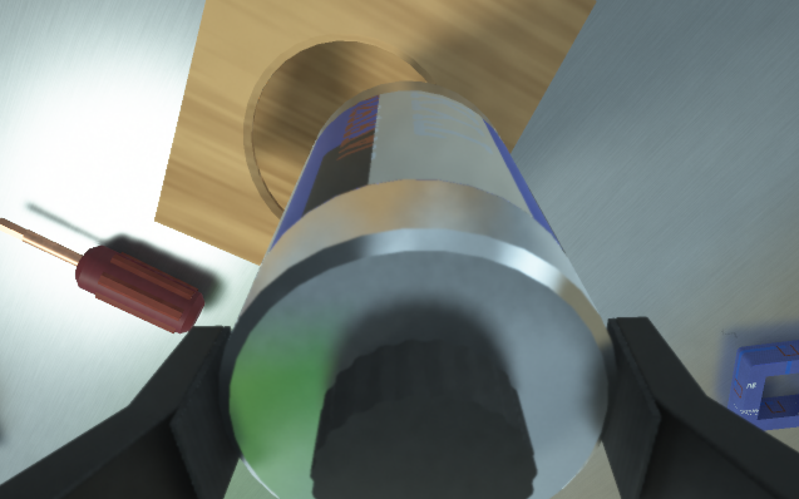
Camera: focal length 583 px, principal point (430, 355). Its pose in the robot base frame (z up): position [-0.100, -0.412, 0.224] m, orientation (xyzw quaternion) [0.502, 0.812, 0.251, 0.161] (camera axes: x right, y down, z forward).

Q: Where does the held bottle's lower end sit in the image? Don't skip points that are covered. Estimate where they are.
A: (409, 189)
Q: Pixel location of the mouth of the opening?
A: (351, 154)
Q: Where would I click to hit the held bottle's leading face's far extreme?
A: (385, 270)
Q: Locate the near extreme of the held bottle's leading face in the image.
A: (437, 92)
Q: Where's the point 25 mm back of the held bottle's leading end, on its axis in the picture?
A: (411, 221)
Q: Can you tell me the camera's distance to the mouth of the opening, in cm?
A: 18.6 cm
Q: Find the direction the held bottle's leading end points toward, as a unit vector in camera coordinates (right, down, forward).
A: [-0.05, -0.57, 0.82]
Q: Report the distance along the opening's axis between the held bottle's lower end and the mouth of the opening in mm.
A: 9 mm
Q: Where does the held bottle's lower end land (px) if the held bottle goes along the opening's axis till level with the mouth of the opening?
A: (410, 179)
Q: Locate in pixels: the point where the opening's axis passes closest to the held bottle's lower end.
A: (347, 163)
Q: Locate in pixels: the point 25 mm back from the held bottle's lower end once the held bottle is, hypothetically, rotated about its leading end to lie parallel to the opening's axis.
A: (405, 221)
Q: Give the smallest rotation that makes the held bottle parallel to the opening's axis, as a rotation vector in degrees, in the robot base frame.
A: [3, 1, 0]
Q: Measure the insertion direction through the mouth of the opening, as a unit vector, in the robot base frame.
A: [0.00, 0.00, -1.00]
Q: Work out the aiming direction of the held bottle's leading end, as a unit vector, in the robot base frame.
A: [0.03, -0.05, -1.00]
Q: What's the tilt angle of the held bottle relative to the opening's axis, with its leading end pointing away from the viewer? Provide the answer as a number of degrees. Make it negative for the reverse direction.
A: +1
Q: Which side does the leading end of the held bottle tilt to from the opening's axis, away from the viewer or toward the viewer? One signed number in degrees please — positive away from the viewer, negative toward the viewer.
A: +1
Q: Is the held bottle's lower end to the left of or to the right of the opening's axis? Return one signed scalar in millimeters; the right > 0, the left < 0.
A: +19
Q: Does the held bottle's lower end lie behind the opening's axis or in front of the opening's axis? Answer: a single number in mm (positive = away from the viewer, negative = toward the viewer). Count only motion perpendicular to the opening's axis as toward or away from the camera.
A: +2
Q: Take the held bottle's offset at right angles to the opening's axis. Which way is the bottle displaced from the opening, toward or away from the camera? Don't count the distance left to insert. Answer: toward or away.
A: away
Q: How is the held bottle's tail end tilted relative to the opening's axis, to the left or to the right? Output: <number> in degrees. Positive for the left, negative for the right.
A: -3
